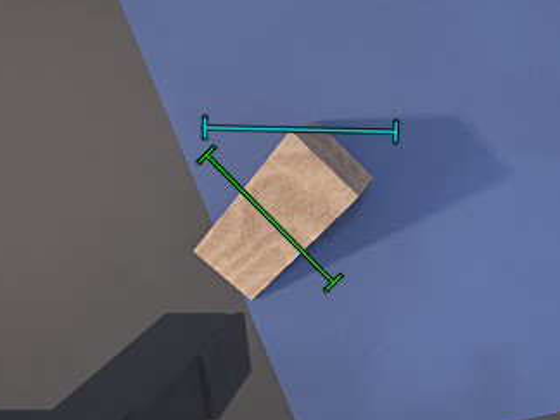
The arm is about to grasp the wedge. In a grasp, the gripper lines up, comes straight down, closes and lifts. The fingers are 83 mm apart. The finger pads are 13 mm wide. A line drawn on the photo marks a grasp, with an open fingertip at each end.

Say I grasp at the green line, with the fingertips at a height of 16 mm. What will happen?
It's held firmly, and lifts cleanly.
